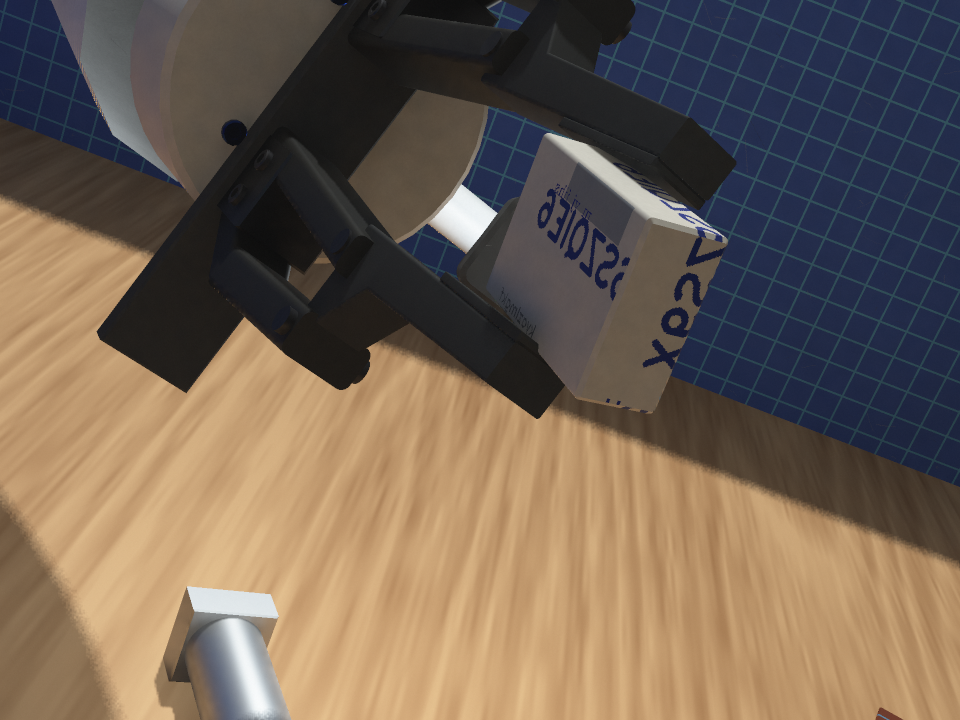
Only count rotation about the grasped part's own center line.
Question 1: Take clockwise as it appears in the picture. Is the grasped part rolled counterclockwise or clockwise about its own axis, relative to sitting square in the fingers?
counterclockwise
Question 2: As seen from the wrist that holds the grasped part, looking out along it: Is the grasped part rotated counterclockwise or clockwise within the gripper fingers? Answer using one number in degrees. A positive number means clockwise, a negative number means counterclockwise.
+22
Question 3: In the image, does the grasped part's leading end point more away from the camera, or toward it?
toward
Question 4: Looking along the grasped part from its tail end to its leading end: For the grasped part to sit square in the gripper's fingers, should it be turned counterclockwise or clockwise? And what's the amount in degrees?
22° counterclockwise
